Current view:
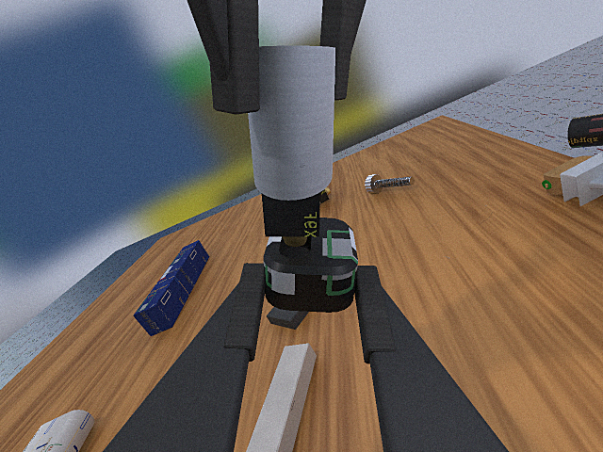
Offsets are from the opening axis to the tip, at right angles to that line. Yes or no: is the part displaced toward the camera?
No
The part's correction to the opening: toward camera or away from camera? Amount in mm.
Toward camera, 1.8 mm.
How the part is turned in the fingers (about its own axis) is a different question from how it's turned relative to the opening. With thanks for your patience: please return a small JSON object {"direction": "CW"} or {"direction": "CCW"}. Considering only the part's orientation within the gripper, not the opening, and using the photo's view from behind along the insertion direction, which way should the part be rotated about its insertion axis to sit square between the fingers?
{"direction": "CW"}
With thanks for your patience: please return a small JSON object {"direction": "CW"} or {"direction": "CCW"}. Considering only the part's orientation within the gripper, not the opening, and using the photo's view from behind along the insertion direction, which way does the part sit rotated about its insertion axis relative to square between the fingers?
{"direction": "CCW"}
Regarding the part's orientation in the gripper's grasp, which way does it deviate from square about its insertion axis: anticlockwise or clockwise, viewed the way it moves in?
Anticlockwise
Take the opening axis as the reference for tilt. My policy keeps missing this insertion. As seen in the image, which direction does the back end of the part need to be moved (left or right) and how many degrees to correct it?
Right, 2 degrees
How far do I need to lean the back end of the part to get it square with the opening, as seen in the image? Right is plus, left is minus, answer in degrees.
2°
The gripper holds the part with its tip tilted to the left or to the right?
The tip is tilted to the right.
